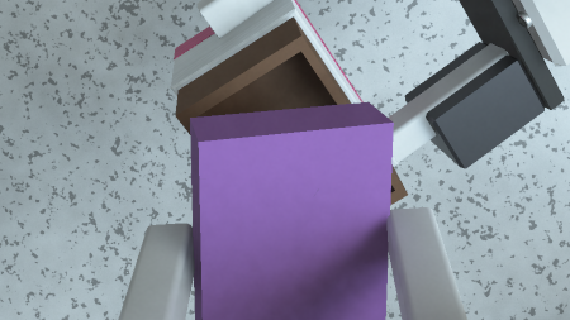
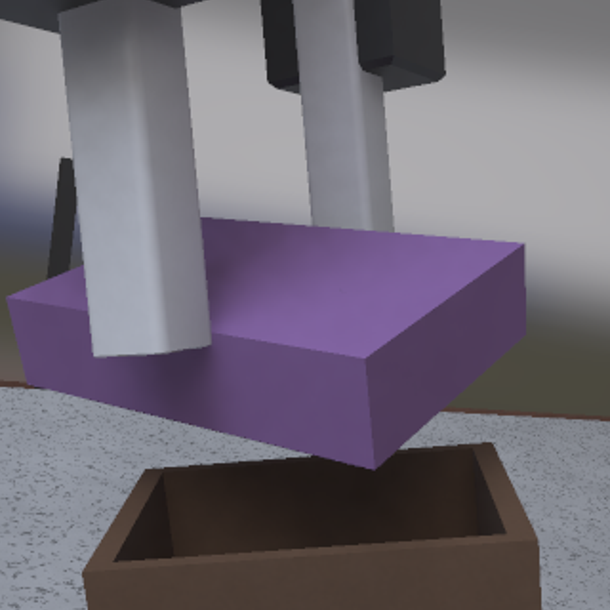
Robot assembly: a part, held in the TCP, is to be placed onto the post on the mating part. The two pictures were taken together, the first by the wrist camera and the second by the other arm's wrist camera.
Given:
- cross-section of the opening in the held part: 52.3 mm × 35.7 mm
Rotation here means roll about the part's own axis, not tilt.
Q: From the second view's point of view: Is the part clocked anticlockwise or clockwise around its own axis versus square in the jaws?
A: Clockwise
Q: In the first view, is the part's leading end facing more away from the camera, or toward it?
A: Away
